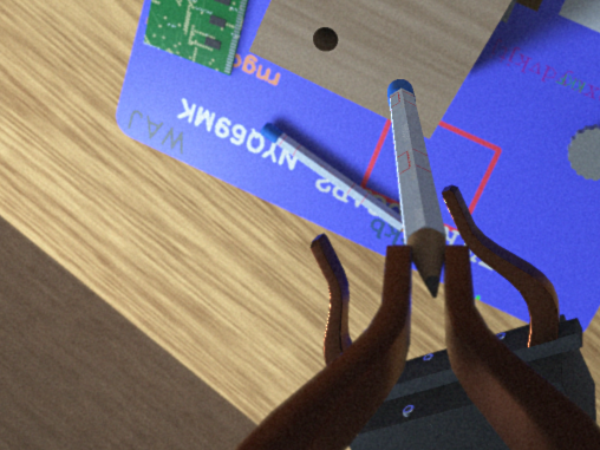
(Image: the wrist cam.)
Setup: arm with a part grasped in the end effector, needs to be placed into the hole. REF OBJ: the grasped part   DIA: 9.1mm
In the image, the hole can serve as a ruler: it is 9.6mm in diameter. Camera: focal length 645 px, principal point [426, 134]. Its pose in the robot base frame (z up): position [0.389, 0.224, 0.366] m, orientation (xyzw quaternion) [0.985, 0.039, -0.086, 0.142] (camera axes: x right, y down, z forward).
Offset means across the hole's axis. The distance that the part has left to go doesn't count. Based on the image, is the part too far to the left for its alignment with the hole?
No

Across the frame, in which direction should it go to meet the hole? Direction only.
left

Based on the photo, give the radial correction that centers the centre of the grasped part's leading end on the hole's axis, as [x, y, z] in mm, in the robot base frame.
[-27.7, 9.3, 7.5]

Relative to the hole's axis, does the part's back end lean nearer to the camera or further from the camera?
nearer

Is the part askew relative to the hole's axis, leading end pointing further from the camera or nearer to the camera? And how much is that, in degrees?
further, 3°

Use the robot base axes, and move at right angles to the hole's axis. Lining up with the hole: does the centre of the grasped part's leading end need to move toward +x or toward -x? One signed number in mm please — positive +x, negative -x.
-27.7

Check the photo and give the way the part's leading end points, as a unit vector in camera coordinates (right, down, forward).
[-0.09, -0.35, 0.93]

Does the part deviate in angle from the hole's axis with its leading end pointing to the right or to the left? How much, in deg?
left, 2°

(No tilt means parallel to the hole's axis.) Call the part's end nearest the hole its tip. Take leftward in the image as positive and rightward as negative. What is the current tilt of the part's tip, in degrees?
2°

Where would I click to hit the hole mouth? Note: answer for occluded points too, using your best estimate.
[325, 39]

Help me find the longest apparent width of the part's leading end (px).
20 px

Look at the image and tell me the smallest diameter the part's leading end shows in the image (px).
19 px

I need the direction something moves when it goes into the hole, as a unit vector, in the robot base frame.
[-0.22, 0.11, -0.97]

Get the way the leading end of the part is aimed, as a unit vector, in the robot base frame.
[-0.27, 0.06, -0.96]

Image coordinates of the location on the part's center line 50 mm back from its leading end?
[408, 142]

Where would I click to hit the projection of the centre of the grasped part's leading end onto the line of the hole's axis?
[316, 61]

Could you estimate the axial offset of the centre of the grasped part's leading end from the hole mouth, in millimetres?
28.9 mm

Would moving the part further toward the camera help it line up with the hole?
Yes

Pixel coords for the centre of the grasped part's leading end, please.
[400, 90]

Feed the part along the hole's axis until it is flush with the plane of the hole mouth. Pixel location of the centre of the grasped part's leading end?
[399, 66]

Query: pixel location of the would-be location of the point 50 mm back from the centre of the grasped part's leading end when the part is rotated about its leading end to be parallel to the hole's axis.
[400, 150]
